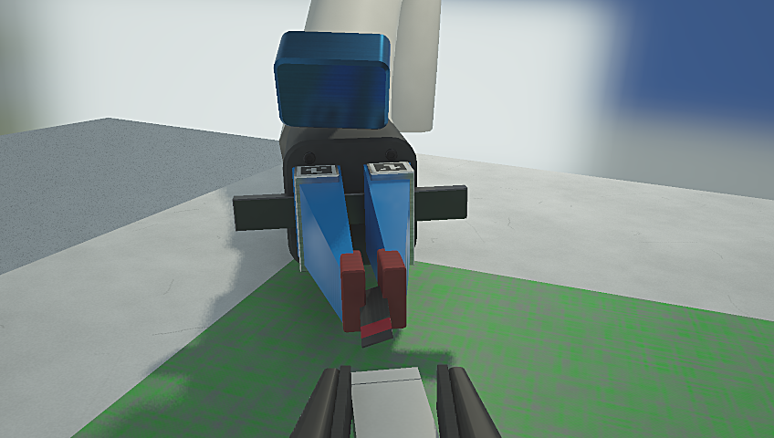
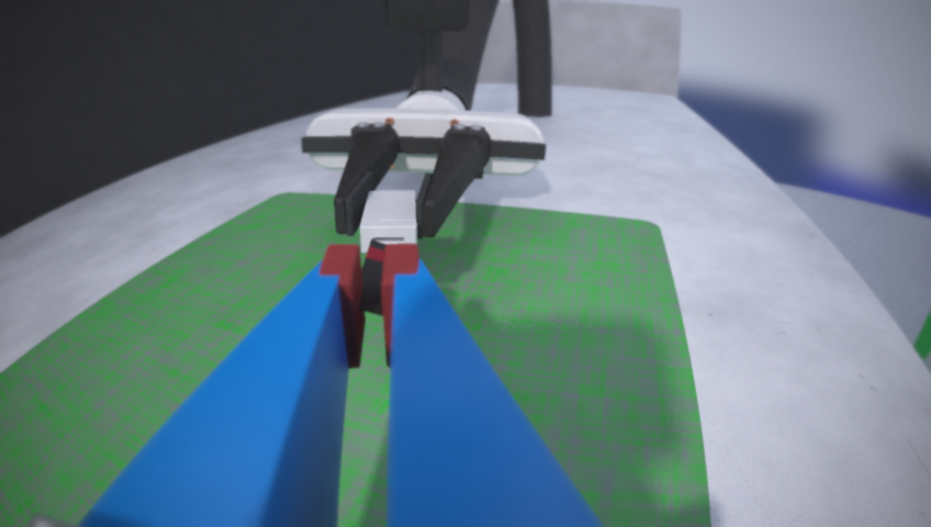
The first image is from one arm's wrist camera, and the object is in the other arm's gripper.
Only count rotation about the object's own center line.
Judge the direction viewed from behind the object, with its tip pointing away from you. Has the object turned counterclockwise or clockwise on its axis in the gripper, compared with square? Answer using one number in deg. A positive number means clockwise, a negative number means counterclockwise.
18
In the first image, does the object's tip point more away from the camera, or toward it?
Toward
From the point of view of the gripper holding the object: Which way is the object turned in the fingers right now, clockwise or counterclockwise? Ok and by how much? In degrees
18 deg clockwise
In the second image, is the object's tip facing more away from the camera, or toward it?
Away
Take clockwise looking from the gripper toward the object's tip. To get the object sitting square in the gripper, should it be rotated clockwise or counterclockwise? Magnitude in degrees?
18 deg counterclockwise
